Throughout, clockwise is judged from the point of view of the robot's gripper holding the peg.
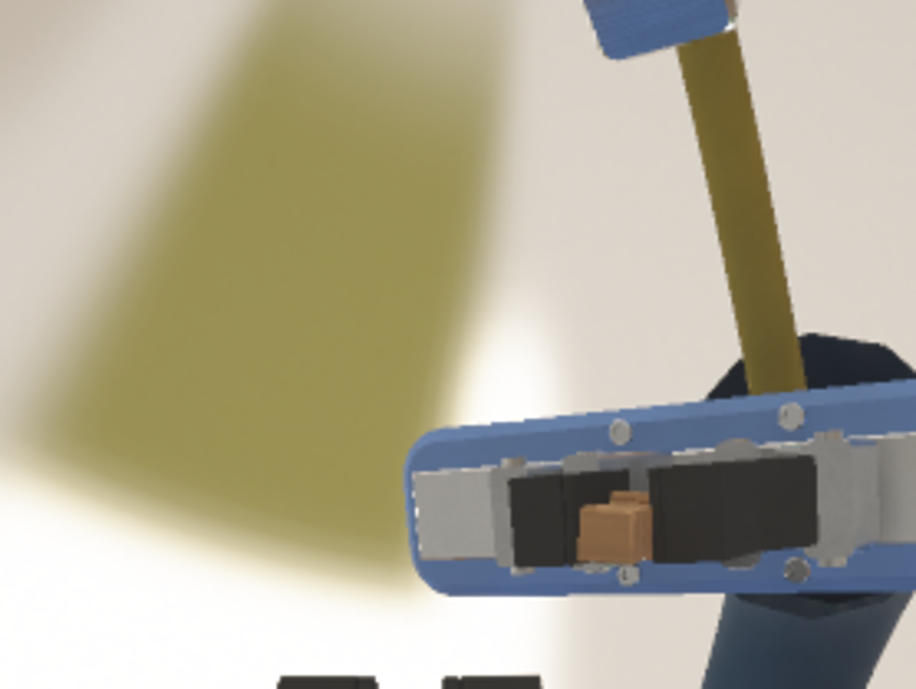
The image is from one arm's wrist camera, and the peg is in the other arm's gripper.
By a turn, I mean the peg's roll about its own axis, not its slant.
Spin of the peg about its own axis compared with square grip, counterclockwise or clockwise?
Counterclockwise
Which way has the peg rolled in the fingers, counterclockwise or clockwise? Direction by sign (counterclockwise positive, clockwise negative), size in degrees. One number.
+7
